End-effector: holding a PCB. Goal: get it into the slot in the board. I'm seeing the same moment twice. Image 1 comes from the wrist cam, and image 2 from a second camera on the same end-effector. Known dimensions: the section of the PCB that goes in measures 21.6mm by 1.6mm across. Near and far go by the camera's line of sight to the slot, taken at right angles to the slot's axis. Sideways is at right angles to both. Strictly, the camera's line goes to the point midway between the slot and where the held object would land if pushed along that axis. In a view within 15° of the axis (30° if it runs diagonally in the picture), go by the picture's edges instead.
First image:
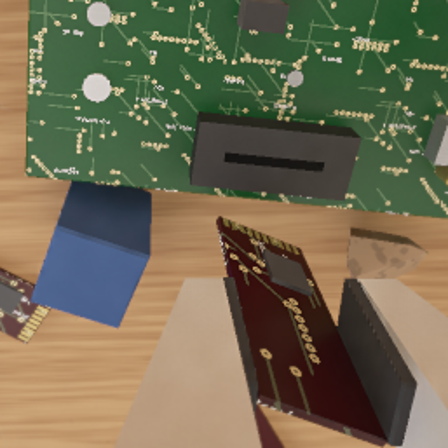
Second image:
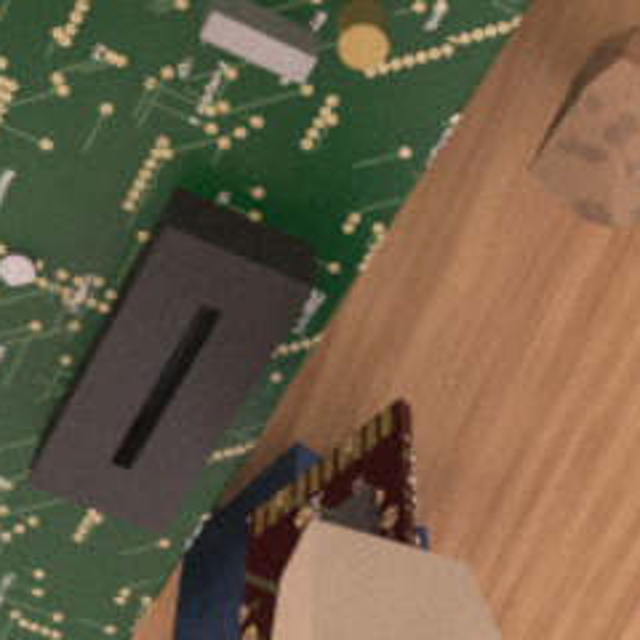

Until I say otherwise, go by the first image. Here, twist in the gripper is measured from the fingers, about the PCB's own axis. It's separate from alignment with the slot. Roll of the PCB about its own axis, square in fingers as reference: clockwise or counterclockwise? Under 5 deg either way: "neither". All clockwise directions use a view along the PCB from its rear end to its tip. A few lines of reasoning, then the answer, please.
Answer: Across its tip, its midline runs from (217, 217) to (298, 250)
Square in the fingers, that would run from (212, 234) to (304, 234)
So it's rolled about 24° clockwise
=> clockwise

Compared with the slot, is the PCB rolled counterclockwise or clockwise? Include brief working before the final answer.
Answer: Across its tip, its midline runs from (217, 217) to (298, 250)
Matched to the slot, that would run from (212, 229) to (303, 238)
So it's rolled about 18° clockwise
=> clockwise

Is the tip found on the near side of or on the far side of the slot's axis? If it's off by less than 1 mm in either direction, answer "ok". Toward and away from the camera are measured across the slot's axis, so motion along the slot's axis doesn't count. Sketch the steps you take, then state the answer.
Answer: The first image: tip at (258, 234), slot at (274, 162)
The second image: tip at (328, 460), slot at (164, 389)
Let g be the gap along the axis, d the offset away from the first image's camera, and s the offset to the right in the first image
s ≈ -9.4 mm
In the first image it looks 13.7 mm out along the axis: 0.45 g + 0.89 d + 0.08 s = 13.7
In the second image it looks 4.3 mm out along the axis: 0.65 g - 0.19 d - 0.73 s = 4.3
Solving: g = 0.7 mm, d = 15.9 mm
=> far side

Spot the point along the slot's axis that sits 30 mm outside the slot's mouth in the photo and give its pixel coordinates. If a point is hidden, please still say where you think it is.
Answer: (309, 232)

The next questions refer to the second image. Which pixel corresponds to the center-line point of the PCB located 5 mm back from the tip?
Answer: (328, 496)

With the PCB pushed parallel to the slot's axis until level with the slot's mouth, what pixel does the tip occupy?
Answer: (329, 456)

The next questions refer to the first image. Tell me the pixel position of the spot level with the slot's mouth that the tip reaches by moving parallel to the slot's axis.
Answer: (258, 233)

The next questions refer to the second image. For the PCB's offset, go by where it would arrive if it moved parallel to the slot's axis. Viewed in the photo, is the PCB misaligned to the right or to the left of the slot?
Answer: Right

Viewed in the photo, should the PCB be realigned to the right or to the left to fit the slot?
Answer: Left

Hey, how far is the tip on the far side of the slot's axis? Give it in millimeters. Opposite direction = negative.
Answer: 6.9

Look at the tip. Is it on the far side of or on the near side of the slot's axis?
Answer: far side
